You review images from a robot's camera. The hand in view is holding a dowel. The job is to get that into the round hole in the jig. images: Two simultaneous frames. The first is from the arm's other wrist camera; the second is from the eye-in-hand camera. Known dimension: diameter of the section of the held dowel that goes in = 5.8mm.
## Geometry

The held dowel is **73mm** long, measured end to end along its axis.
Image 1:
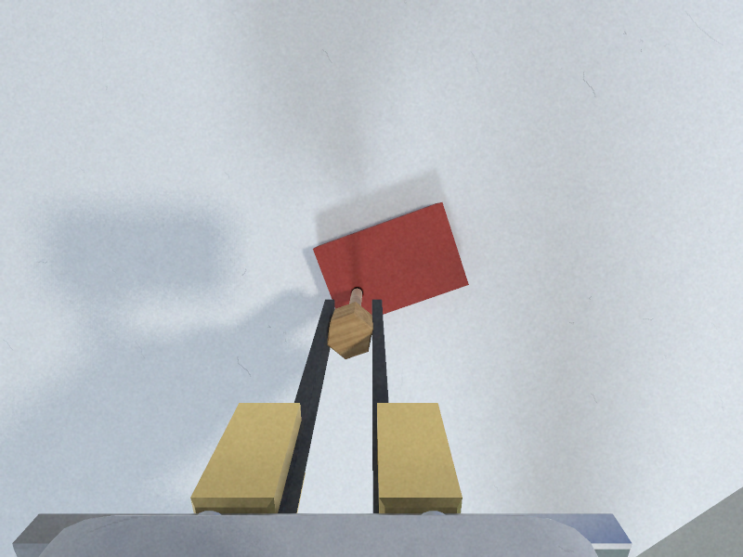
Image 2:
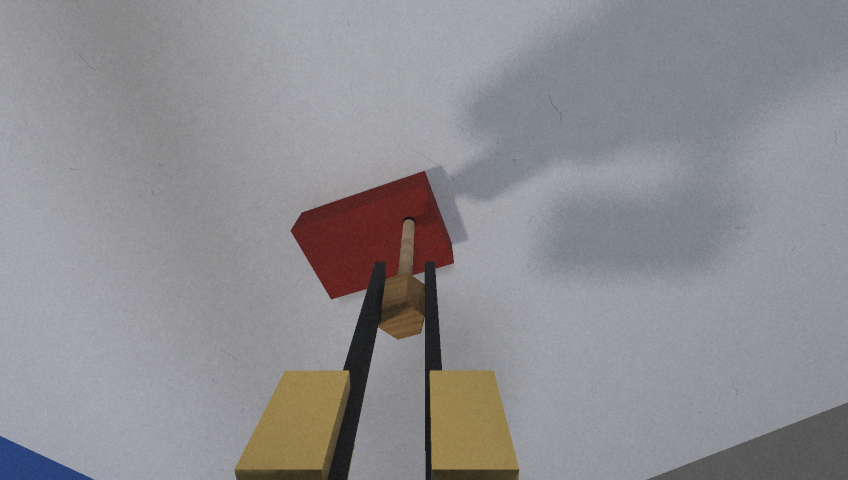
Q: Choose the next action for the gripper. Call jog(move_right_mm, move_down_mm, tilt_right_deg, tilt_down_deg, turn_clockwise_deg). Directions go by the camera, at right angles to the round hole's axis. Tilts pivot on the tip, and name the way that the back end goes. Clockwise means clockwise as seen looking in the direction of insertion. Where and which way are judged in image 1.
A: jog(0.0, -0.2, 0, 0, 0)
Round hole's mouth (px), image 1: [357, 292]
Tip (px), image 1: [357, 293]
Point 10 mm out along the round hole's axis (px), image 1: [356, 296]
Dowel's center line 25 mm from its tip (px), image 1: [355, 304]
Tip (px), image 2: [409, 224]
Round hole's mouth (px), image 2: [409, 223]
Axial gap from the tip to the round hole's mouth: 1.5 mm
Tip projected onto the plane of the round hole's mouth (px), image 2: [409, 222]
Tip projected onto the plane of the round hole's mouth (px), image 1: [357, 293]
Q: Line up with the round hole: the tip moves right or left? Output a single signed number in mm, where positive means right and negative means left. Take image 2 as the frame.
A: 0.0
